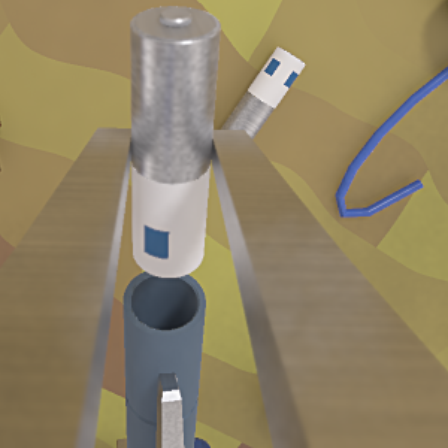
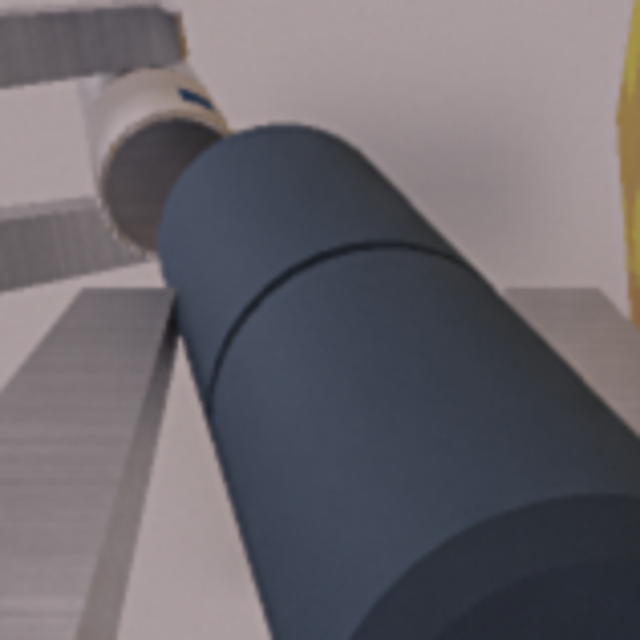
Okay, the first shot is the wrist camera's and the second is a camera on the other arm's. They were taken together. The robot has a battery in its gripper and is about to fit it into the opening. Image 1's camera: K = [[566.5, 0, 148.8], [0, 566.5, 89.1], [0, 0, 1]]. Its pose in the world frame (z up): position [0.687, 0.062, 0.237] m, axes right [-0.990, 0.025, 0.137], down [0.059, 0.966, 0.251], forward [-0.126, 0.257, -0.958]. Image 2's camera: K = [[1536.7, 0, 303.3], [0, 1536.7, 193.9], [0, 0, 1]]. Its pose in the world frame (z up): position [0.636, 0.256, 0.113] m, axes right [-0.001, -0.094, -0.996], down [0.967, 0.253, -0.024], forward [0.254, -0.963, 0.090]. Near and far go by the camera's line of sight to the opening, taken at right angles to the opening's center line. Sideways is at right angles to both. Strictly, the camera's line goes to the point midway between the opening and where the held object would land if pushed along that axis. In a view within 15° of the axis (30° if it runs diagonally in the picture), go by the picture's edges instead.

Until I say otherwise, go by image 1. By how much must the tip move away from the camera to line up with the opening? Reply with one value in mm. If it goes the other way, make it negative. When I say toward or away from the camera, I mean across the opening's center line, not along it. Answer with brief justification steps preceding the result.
Image 1: tip at [168, 251], opening at [164, 299]
Image 2: tip at [176, 187], opening at [279, 242]
Let g be the gap along the axis, d the offset away from image 1's camera, and s the offset to the right in image 1
s ≈ 0.5 mm
In image 1 it looks 9.2 mm out along the axis: 0.63 g + 0.77 d = 9.2
In image 2 it looks -5.6 mm across the axis (right is positive): 0.95 d + 0.31 s = -5.6
Solving: g = 22.0 mm, d = -6.1 mm
=> 6.1
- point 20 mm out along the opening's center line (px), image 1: [166, 235]
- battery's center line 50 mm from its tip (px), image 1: [175, 21]
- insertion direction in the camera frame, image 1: [-0.01, 0.86, 0.50]
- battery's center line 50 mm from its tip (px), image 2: [136, 89]
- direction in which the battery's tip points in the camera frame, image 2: [0.18, 0.24, -0.95]
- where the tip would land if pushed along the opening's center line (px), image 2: [203, 254]
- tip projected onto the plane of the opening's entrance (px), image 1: [165, 322]
